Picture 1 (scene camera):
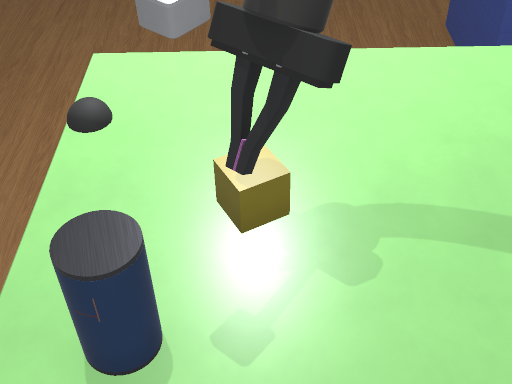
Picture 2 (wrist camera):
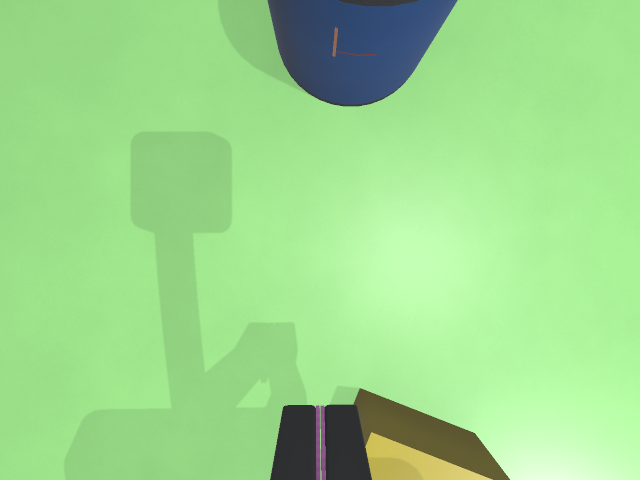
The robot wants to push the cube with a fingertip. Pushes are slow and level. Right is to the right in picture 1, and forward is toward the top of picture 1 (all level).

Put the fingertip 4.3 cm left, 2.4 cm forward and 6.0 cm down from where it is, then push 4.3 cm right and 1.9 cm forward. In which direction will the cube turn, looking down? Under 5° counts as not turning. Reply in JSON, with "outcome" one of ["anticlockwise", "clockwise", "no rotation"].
{"outcome": "anticlockwise"}
